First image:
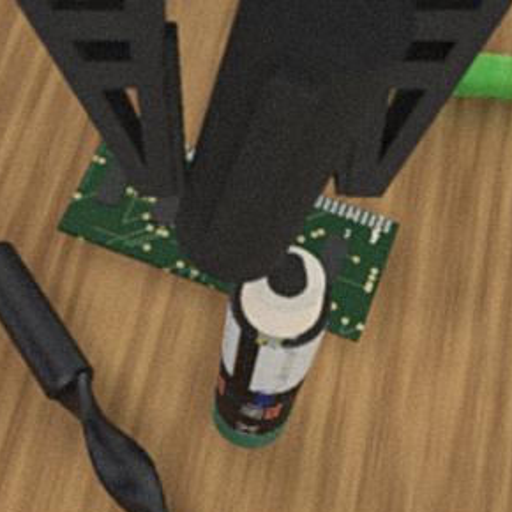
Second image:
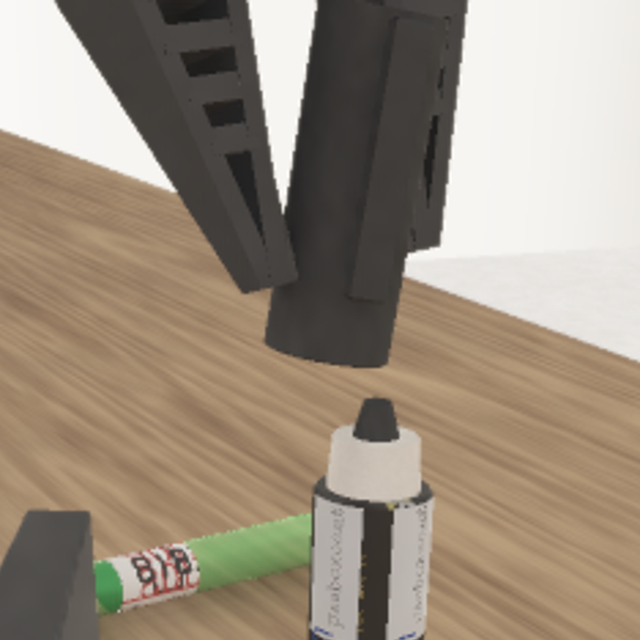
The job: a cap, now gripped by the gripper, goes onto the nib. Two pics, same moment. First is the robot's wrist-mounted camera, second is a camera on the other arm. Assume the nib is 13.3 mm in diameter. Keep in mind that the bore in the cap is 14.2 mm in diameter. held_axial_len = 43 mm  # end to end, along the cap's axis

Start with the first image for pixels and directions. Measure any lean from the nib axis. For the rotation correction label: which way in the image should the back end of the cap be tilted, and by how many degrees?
Left, 8.7°
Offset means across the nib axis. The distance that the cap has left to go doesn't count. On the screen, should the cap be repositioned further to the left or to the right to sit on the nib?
It should be repositioned further to the right.
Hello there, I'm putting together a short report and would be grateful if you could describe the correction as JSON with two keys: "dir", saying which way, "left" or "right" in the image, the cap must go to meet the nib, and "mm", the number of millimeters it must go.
{"dir": "right", "mm": 9.5}
